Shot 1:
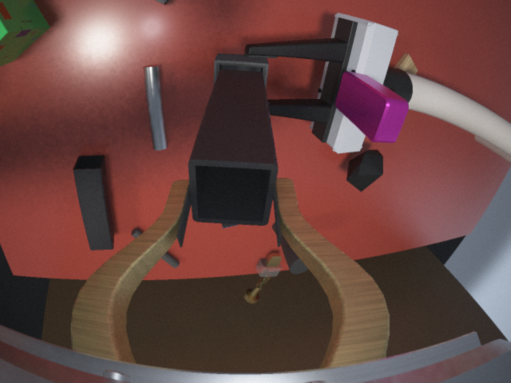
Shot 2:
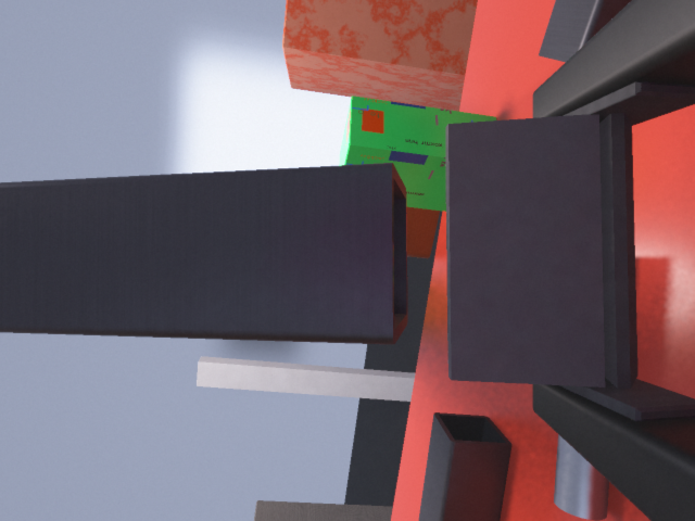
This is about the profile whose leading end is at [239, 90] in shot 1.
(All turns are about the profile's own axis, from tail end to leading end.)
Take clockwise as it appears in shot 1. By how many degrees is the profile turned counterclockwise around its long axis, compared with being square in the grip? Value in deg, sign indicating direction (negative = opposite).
-6
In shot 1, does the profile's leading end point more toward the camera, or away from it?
Away
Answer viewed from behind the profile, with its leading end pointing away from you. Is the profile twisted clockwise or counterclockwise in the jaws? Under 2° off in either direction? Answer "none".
Clockwise
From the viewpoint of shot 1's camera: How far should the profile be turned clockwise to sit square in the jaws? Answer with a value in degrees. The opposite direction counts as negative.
-6
